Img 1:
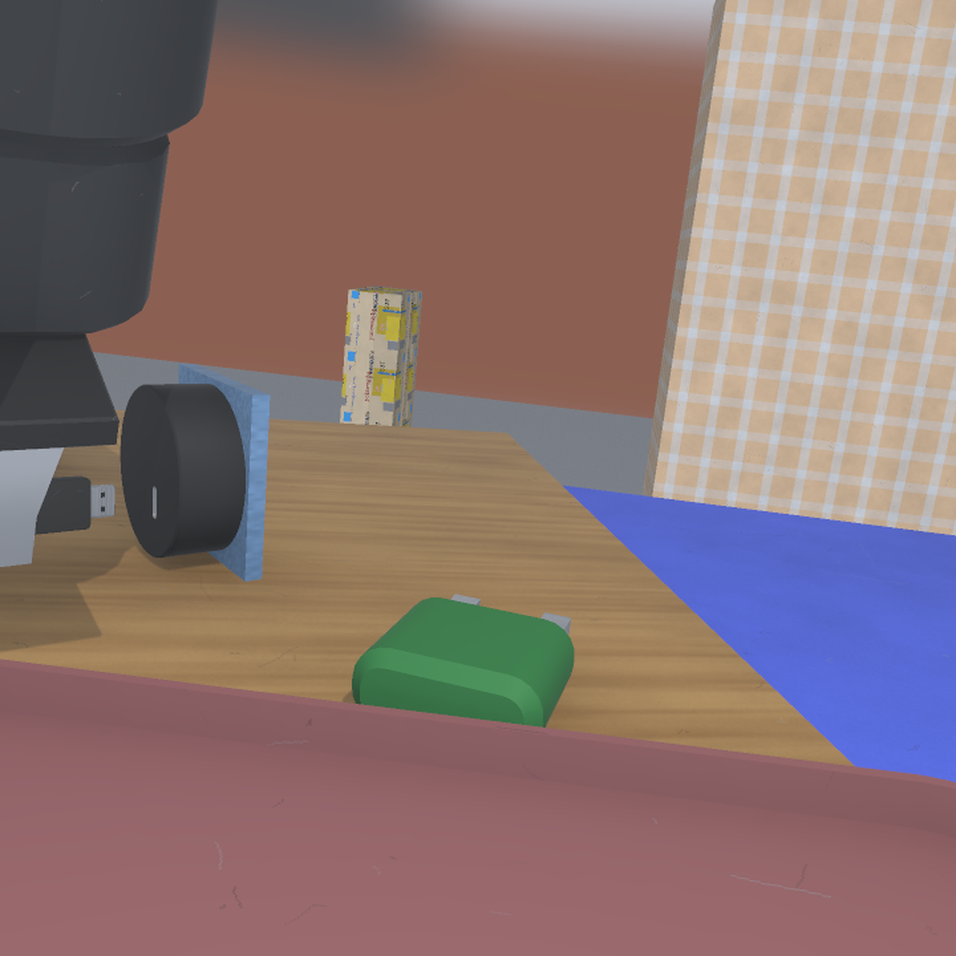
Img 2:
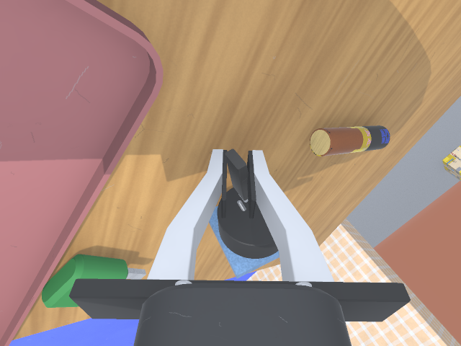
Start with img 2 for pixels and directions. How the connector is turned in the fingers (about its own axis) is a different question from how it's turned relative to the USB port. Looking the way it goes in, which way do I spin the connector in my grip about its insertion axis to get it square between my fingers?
Clockwise

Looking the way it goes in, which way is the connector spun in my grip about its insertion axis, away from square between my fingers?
Counterclockwise

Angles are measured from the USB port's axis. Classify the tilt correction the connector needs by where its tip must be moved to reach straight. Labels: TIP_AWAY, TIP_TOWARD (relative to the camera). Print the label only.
TIP_TOWARD

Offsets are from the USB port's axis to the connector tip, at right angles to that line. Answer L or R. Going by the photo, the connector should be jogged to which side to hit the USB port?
L

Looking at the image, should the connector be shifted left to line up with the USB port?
Yes

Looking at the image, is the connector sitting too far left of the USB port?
No

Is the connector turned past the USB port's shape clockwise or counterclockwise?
counterclockwise

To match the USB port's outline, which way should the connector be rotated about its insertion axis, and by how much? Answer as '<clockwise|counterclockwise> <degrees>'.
clockwise 5

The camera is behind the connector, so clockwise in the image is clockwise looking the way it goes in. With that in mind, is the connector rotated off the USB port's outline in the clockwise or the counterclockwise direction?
It's rotated off in the counterclockwise direction.

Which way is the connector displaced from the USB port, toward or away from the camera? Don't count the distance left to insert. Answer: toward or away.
toward

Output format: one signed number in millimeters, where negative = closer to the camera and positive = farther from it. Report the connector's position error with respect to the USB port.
-1

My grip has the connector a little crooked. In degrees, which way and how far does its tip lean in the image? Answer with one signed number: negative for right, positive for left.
-6°

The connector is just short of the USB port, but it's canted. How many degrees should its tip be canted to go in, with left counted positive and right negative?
+6°

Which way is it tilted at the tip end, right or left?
right
